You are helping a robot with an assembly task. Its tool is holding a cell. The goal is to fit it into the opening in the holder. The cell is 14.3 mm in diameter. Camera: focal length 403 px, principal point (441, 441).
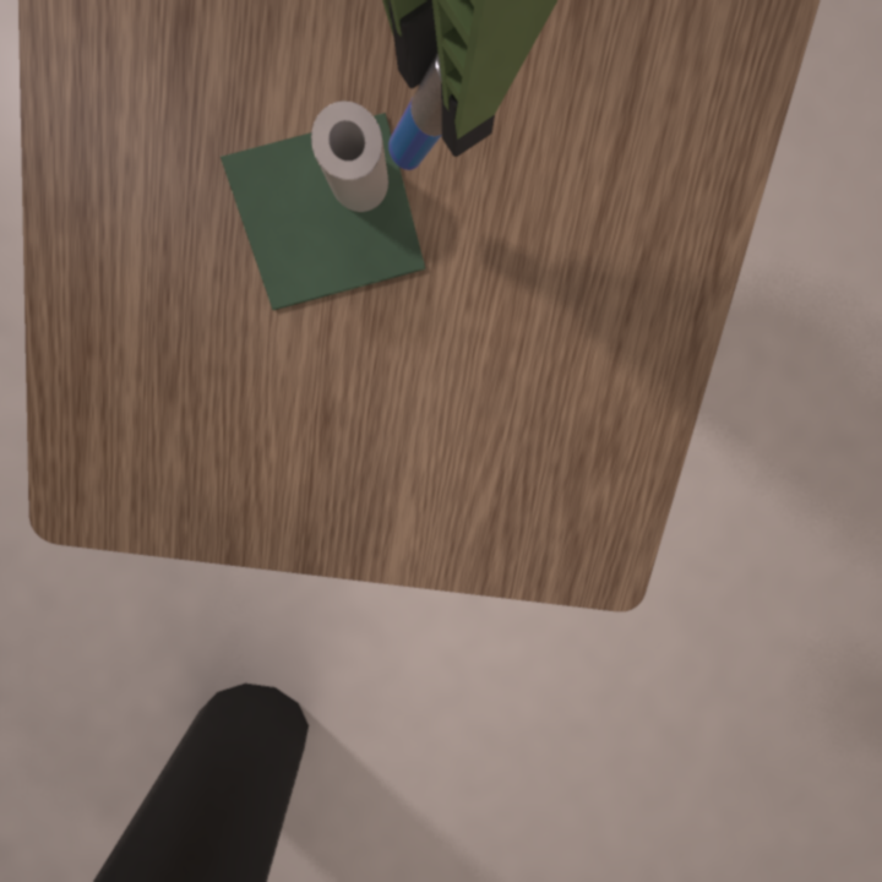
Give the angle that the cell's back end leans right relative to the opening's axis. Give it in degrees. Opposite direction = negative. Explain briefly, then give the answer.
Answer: Lower end at (405, 150)
30 mm back along its center line: (433, 107)
If it were straight, that would be at (403, 104)
The difference has a component of 29.6 px right
At about 2.99 px/mm, that's 29.6 / 2.99 = 9.9 mm
Its back end leans asin(9.9 / 30) = 19° that way, so its lower end points left
=> +19
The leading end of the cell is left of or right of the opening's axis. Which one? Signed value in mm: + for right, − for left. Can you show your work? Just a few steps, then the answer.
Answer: Lower end at (405, 150), opening at (347, 140)
Gap along the axis ≈ 5.3 mm
Pushed straight in, it lands at (405, 157)
Its miss has a component of 55.2 px right
Scale that way ≈ 2.42 px/mm
Offset = 55.2 / 2.42 = 22.8 mm
=> +22.8
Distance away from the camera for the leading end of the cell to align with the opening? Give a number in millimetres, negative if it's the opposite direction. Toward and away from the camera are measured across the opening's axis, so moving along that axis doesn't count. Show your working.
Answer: Lower end at (405, 150), opening at (347, 140)
Gap along the axis ≈ 5.3 mm
Pushed straight in, it lands at (405, 157)
Its miss has a component of 24.9 px closer to the camera
Scale that way ≈ 2.74 px/mm
Offset = 24.9 / 2.74 = 9.1 mm
=> +9.1
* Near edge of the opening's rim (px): (350, 161)
